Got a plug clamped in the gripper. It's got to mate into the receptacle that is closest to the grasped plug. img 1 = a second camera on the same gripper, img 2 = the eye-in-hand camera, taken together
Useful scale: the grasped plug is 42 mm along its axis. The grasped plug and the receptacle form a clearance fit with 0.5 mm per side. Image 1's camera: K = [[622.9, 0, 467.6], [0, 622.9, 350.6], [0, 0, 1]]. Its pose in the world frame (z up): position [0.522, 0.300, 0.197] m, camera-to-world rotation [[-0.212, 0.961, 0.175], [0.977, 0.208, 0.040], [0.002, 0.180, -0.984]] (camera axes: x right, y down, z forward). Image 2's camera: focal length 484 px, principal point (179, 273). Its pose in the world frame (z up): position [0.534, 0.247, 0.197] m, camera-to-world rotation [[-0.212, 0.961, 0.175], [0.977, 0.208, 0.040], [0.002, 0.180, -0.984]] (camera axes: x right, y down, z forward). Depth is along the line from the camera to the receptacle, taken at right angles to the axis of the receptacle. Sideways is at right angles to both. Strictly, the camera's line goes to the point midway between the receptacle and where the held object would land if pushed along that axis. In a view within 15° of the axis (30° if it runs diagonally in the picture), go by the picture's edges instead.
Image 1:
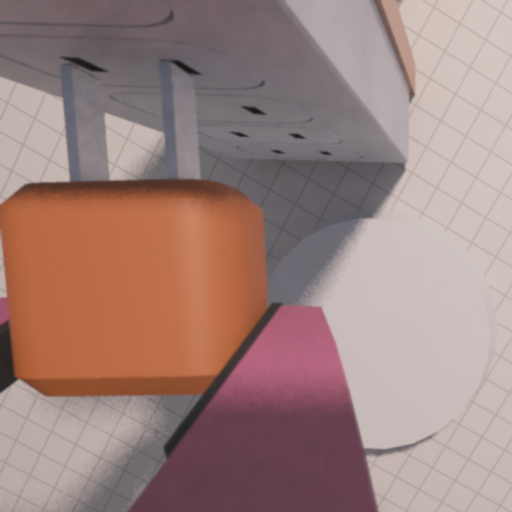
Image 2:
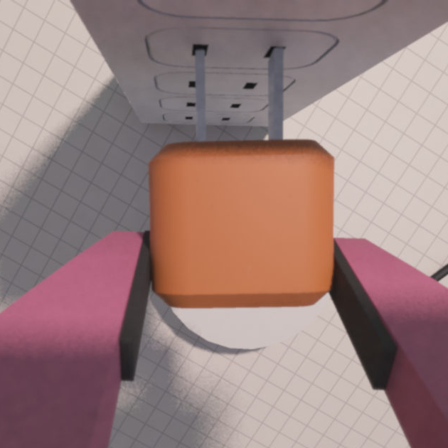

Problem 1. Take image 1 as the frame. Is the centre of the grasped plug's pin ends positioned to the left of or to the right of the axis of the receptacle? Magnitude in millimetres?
1 mm left

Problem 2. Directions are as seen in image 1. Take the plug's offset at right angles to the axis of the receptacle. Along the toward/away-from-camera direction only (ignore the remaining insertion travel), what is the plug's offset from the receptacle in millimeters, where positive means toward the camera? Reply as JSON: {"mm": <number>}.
{"mm": 1}

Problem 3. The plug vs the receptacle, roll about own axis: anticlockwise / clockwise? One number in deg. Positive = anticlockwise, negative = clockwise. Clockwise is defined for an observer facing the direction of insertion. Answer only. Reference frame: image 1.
+2

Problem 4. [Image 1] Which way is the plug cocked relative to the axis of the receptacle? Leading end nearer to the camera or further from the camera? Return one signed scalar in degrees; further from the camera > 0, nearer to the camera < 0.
+5
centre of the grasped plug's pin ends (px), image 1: (129, 69)
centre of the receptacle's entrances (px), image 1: (133, 66)
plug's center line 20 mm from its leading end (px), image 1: (140, 224)
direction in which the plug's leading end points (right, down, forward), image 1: [-0.02, -0.99, -0.11]
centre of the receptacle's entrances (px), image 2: (237, 51)
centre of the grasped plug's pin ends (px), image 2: (237, 53)
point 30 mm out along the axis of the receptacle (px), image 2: (229, 227)
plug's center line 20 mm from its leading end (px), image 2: (238, 174)
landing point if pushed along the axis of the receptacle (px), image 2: (237, 49)
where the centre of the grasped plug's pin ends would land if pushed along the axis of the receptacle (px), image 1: (128, 63)
